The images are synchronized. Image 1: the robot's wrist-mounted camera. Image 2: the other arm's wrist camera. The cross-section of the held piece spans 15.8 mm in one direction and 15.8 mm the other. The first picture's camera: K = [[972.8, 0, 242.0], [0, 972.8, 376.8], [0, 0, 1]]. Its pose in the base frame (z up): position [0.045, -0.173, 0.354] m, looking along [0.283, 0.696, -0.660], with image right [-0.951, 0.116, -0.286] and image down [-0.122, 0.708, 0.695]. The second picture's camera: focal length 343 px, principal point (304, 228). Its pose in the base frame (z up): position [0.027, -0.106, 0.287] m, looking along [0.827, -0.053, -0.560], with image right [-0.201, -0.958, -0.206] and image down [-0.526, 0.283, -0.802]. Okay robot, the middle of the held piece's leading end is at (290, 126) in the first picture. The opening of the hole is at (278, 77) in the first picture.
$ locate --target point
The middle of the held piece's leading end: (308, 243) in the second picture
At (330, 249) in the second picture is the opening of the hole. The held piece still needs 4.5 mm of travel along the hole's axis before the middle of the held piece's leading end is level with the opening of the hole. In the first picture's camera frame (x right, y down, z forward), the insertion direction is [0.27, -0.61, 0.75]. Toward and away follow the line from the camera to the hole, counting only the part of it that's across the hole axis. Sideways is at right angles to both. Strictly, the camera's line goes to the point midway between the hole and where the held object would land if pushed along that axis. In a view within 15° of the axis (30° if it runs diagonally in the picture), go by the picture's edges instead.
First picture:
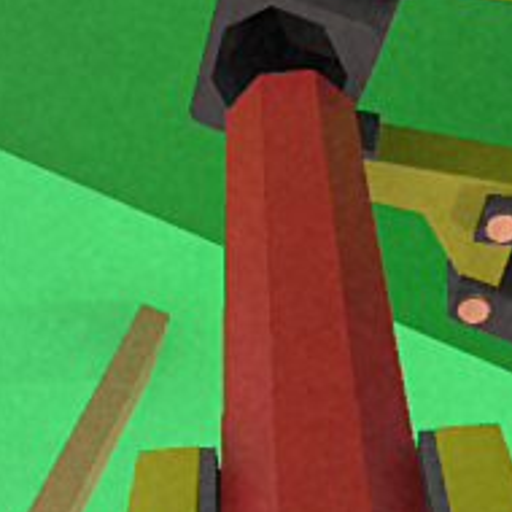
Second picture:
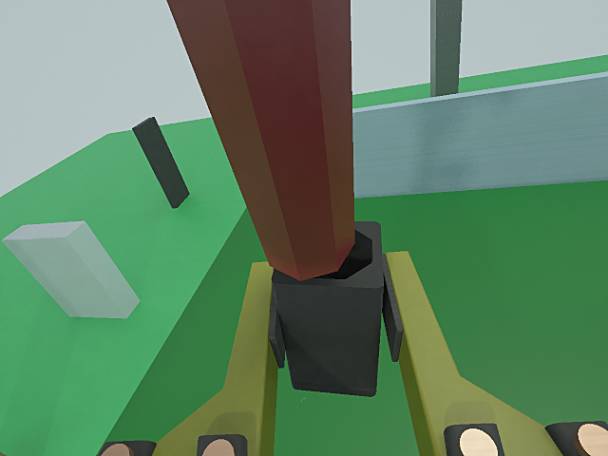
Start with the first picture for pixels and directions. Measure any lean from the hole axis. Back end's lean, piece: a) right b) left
a
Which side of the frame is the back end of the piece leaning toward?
Right
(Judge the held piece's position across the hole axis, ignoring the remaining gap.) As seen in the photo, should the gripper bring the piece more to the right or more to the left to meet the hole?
It should bring it more to the left.
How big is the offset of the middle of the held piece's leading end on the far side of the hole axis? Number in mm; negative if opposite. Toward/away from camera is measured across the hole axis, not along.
2.6
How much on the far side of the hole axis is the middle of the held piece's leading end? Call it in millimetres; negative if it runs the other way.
2.6
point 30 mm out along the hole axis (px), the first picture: (209, 186)
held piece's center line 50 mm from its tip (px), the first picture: (313, 408)
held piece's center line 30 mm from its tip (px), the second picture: (279, 96)
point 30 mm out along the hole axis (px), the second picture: (321, 95)
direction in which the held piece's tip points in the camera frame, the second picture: [0.13, 0.61, 0.78]
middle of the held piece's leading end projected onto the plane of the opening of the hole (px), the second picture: (310, 261)
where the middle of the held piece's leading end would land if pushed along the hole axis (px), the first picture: (298, 112)
